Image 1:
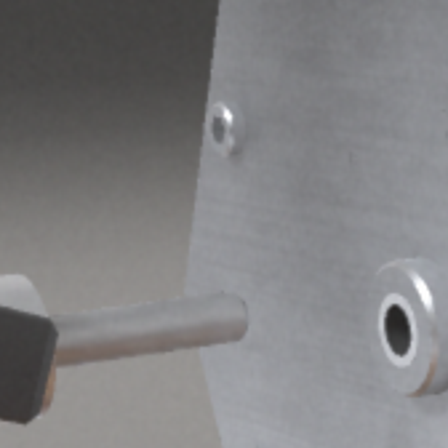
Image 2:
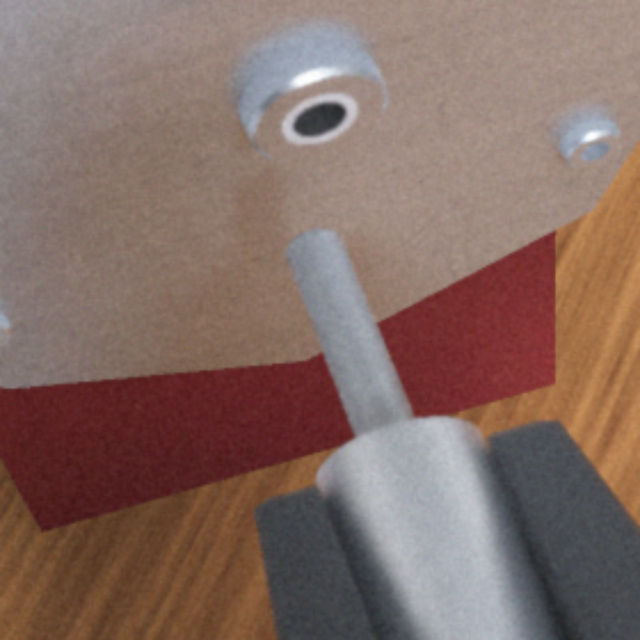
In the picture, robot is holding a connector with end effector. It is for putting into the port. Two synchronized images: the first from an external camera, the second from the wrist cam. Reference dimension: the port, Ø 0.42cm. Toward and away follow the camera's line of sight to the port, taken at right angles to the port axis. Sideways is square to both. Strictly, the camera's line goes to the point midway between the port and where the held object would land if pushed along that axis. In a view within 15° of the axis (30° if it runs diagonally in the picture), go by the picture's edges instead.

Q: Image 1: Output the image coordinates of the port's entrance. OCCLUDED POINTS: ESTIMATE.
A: (398, 330)
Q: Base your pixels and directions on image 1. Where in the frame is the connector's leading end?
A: (240, 315)
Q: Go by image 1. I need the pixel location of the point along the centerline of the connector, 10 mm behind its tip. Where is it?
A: (123, 332)
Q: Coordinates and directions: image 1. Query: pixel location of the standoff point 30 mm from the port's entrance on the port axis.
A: (46, 385)
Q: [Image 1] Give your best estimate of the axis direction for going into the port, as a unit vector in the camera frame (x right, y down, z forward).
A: [0.86, -0.17, 0.48]
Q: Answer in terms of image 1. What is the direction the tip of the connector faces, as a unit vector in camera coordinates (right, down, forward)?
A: [0.86, -0.17, 0.48]
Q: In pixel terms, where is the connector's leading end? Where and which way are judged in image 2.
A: (310, 240)
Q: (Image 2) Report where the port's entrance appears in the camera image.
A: (319, 119)
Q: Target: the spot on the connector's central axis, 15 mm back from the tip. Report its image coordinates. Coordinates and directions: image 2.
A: (383, 421)
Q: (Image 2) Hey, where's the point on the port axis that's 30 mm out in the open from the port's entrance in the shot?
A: (471, 463)
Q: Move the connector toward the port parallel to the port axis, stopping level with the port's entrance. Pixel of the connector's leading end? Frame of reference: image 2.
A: (260, 120)
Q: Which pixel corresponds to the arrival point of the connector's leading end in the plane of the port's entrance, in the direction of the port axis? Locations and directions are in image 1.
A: (369, 295)
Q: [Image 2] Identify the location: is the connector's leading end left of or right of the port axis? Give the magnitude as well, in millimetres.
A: 4.0 mm left
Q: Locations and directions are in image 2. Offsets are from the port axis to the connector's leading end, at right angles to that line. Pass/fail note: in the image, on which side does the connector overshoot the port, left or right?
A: Left
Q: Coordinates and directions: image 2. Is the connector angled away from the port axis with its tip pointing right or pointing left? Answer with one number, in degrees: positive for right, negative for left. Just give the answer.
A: 0.6
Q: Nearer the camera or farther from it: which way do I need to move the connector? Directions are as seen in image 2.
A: Farther from it.
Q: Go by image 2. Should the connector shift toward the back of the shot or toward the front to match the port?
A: Toward the back
